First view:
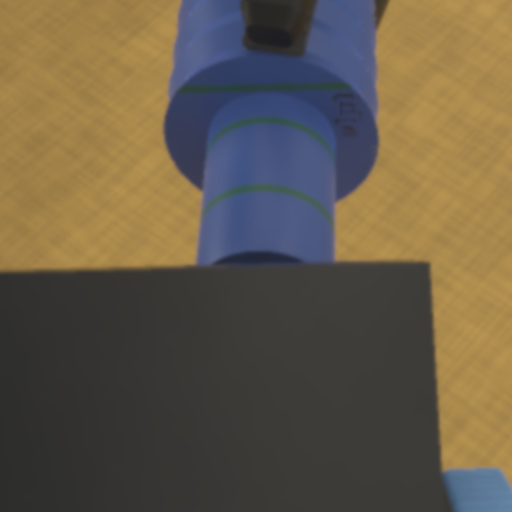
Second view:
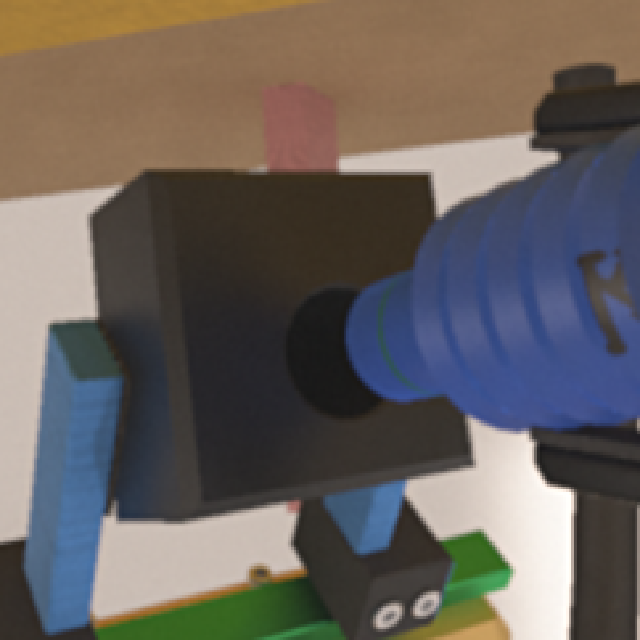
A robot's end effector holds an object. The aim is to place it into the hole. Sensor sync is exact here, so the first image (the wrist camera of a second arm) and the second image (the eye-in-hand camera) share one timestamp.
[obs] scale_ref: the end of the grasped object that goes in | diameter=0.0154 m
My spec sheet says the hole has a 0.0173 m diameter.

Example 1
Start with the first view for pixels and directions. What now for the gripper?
Move the object 2.3 mm left. Then push it straight in.
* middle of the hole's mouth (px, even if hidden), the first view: (238, 361)
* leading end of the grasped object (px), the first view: (264, 294)
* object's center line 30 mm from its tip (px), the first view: (274, 103)
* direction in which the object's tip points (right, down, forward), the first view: [0.03, 0.85, -0.53]
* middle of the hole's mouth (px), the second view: (346, 351)
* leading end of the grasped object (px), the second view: (397, 339)
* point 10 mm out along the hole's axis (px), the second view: (386, 340)
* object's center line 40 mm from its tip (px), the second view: (624, 281)
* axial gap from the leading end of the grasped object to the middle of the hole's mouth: 8.9 mm
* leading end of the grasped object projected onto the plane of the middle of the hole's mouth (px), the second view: (361, 348)
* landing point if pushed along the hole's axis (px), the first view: (261, 361)

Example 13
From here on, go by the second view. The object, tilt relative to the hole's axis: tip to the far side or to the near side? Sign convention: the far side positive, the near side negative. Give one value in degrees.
0.0
